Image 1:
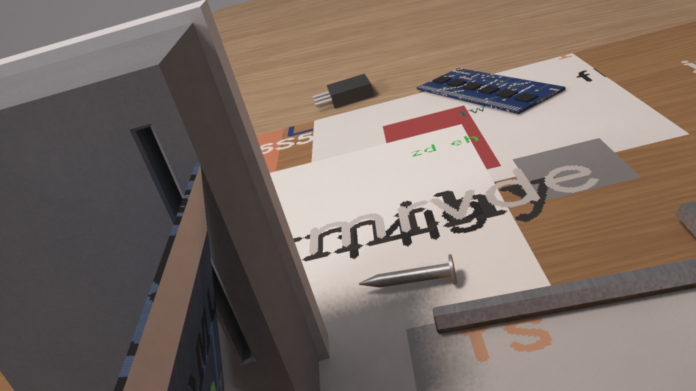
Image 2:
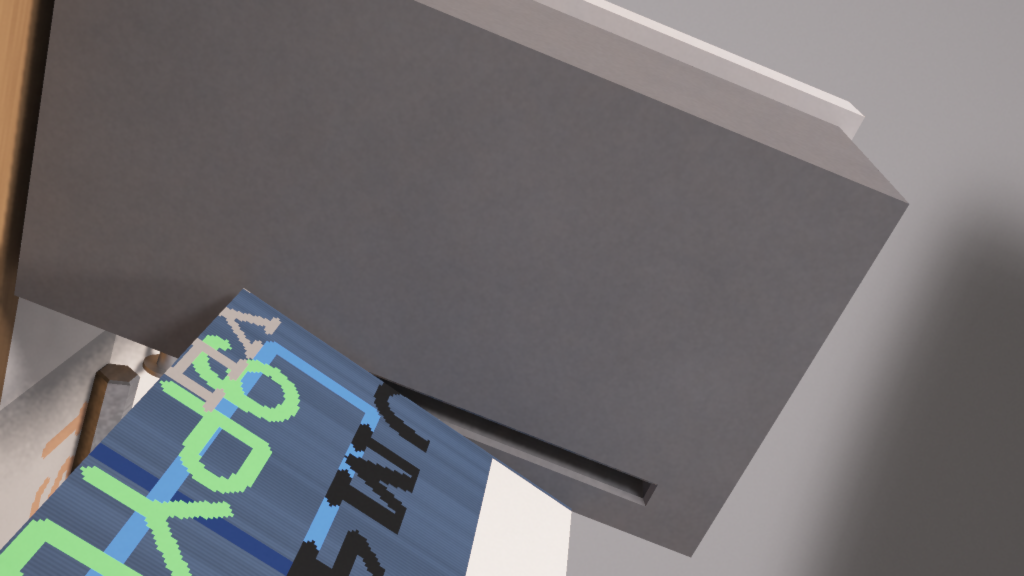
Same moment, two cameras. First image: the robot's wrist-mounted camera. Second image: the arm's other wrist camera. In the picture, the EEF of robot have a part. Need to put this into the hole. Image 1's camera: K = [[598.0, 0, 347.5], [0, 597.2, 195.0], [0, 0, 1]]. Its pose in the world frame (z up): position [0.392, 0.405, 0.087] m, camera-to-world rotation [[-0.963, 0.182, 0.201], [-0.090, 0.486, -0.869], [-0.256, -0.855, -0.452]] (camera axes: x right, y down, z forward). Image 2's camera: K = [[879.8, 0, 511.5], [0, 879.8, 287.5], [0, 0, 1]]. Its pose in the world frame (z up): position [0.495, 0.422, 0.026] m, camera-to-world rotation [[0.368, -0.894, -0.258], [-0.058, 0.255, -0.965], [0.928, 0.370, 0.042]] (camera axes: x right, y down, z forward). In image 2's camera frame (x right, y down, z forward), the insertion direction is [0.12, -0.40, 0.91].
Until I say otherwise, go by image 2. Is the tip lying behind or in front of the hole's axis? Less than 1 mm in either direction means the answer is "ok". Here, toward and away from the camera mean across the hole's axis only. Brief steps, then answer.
Image 2: tip at [412, 403], hole at [458, 420]
Image 1: tip at [211, 286], hole at [200, 257]
Let g be the gap along the axis, d the offset away from image 2's camera, and s the offset to the right in image 2
s ≈ -6.7 mm
In image 2 it looks -0.2 mm out along the axis: 0.56 g + 0.83 d + 0.04 s = -0.2
In image 1 it looks 5.0 mm out along the axis: 0.55 g - 0.48 d - 0.68 s = 5.0
Solving: g = 0.6 mm, d = -0.3 mm
Answer: ok
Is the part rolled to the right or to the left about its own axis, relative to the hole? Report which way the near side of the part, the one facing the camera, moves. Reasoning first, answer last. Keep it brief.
Across its tip, its midline runs from [251, 295] to [561, 504]
Matched to the hole, that would run from [233, 335] to [586, 471]
So it's rolled about 15° to the right
Answer: Right
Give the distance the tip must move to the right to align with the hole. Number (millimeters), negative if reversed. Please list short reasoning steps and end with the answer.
Tip at [412, 403], hole at [458, 420]
Gap along the axis ≈ 0.5 mm
Pushed straight in, it lands at [413, 402]
Its miss has a component of 49.1 px to the left
Scale that way ≈ 7.34 px/mm
Offset = 49.1 / 7.34 = 6.7 mm
Answer: 6.7
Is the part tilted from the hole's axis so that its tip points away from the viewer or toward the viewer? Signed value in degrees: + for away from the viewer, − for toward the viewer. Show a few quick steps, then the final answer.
Tip at [412, 403]
30 mm back along its center line: [349, 558]
If it were straight, that would be at [348, 553]
The difference has a component of 3.5 px away from the viewer
At about 7.25 px/mm, that's 3.5 / 7.25 = 0.5 mm
Its rear end leans asin(0.5 / 30) = 1° that way, so its tip points toward the viewer
Answer: -1
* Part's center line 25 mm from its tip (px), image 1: [194, 373]
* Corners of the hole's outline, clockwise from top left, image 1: [134, 132], [149, 127], [253, 359], [241, 362]
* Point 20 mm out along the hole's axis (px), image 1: [183, 322]
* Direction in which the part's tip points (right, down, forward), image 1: [-0.09, -0.44, 0.90]
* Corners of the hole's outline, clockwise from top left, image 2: [268, 336], [651, 486], [643, 501], [263, 353]
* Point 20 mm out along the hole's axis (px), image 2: [428, 513]
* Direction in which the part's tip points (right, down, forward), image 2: [0.12, -0.42, 0.90]
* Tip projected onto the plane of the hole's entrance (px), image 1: [211, 284]
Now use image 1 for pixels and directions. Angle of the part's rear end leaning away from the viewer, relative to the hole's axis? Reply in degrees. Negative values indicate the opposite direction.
-1
